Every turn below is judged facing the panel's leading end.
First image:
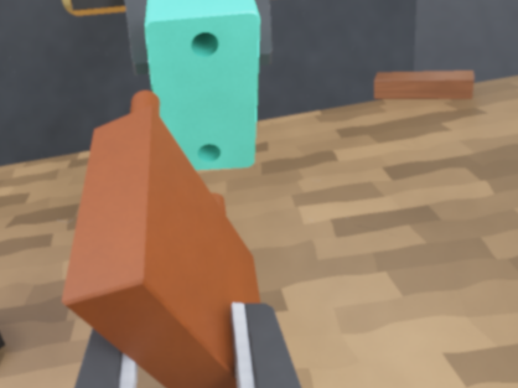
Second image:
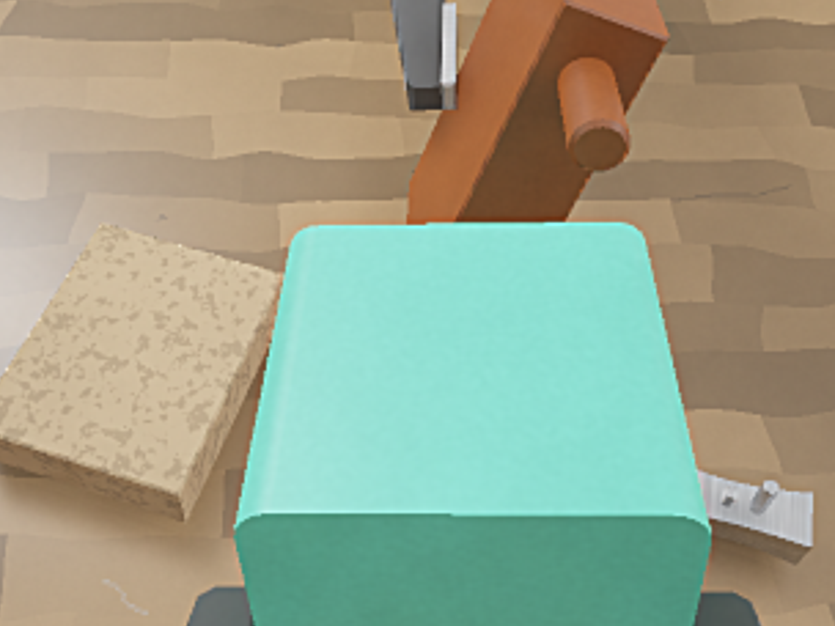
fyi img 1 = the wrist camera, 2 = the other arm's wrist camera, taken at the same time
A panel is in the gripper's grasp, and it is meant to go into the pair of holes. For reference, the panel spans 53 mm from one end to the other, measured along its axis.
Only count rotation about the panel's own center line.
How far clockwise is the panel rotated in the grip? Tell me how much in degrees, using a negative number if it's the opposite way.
25
